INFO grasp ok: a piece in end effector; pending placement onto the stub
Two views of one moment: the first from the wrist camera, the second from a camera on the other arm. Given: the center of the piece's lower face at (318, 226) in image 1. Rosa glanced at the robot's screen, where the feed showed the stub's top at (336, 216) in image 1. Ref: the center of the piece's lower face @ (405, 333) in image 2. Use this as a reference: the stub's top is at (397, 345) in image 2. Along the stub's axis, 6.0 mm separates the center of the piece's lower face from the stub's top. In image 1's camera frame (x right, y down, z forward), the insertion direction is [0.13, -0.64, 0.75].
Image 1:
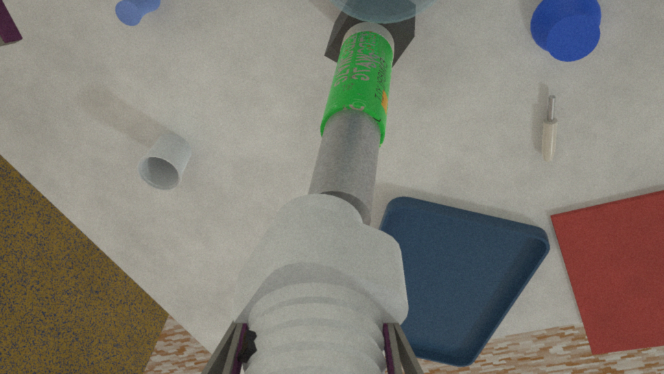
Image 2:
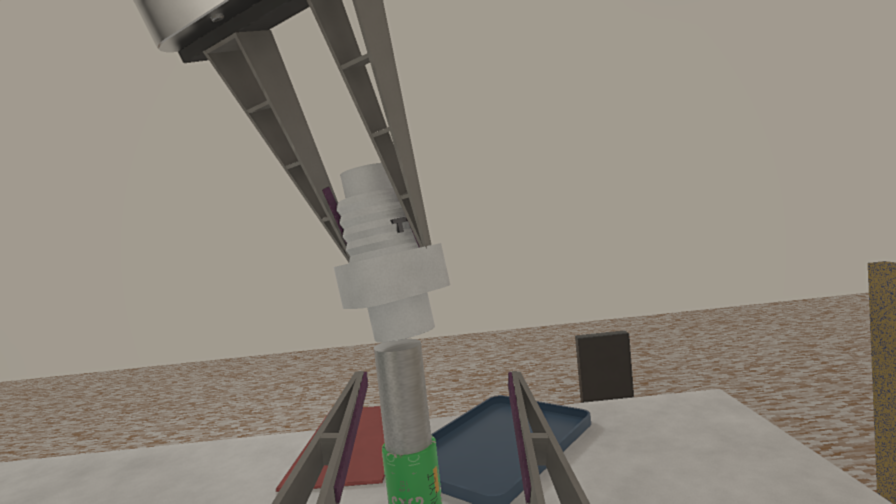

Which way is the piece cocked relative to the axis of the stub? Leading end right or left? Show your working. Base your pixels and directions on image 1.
Leading end at (318, 226)
50 mm back along its center line: (314, 358)
If it were straight, that would be at (290, 356)
The difference has a component of 24.5 px right
At about 3.71 px/mm, that's 24.5 / 3.71 = 6.6 mm
Its back end leans asin(6.6 / 50) = 8° that way, so its leading end points left
Answer: Left
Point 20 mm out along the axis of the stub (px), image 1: (329, 259)
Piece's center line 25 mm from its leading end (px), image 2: (394, 284)
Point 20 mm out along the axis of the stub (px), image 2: (392, 305)
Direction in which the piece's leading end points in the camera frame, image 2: [0.22, 0.98, 0.01]
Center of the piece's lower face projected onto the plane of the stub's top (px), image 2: (406, 345)
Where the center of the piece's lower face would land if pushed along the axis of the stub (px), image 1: (320, 214)
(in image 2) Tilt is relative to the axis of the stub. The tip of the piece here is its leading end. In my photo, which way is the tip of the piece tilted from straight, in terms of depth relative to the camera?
Toward the camera
